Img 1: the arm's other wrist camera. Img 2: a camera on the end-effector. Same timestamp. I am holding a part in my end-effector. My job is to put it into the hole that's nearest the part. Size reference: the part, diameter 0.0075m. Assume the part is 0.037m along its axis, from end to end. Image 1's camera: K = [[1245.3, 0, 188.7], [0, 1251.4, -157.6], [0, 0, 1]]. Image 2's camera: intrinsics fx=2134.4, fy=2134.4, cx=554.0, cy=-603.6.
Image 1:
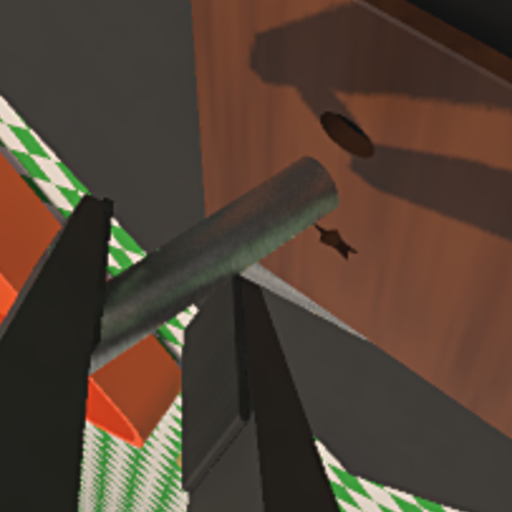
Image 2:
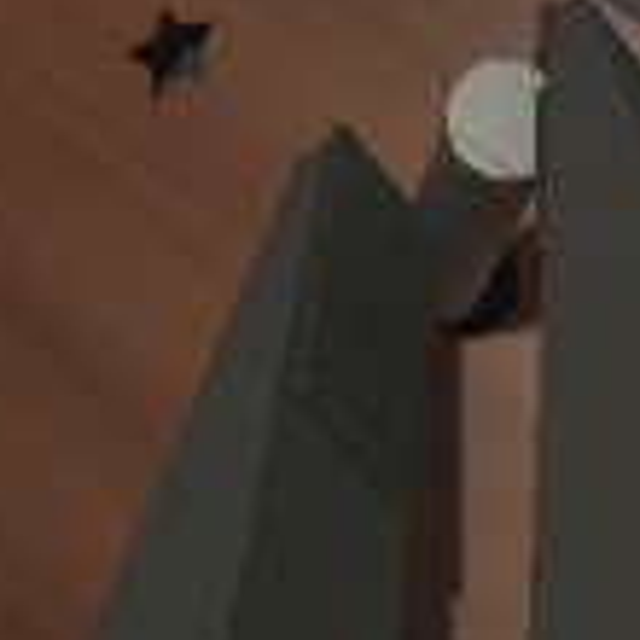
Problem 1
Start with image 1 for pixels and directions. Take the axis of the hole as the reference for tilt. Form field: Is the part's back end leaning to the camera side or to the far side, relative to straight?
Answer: The back end leans 7° to the camera side.

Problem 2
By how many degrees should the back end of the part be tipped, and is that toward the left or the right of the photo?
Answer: 18°, toward the right.
